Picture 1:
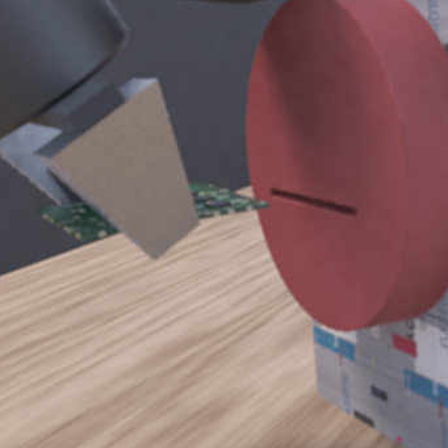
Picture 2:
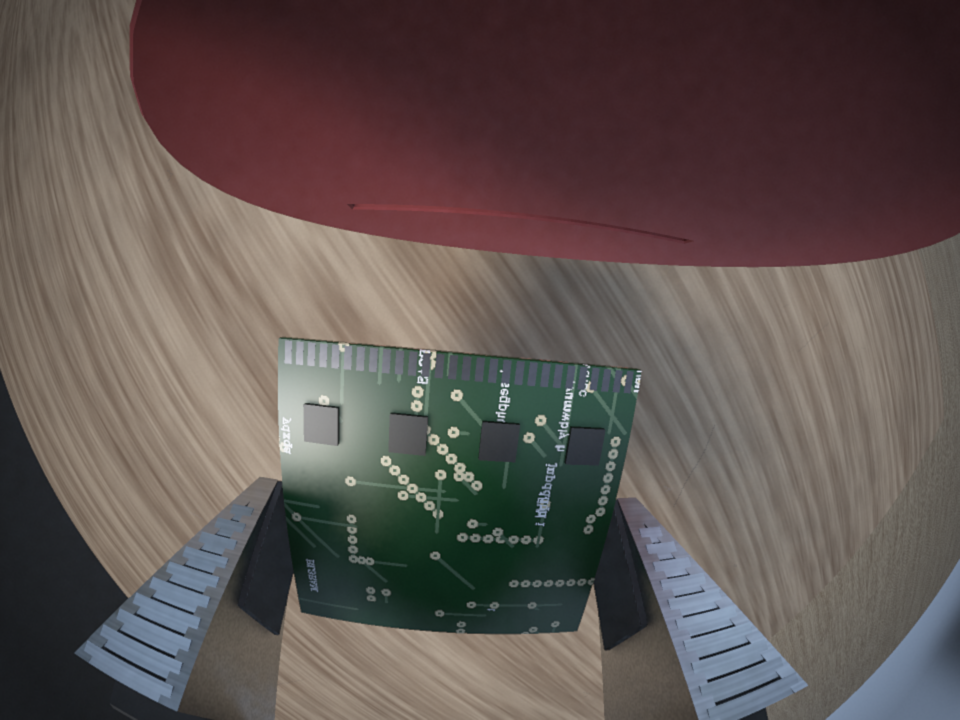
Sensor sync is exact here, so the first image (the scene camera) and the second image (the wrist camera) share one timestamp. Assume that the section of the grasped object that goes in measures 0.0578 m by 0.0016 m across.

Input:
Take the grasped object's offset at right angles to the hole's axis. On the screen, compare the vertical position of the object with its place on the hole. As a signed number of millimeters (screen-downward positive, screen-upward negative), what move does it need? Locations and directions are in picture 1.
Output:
+5.8 mm

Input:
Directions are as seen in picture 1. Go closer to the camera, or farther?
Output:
Closer.

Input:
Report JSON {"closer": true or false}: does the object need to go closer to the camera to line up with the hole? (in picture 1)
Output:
{"closer": true}

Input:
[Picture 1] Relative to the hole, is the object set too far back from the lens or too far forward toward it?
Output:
Too far back from the lens, 9.0 mm.

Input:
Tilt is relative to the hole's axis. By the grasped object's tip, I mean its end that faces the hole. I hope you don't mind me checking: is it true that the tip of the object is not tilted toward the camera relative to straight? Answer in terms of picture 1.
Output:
No
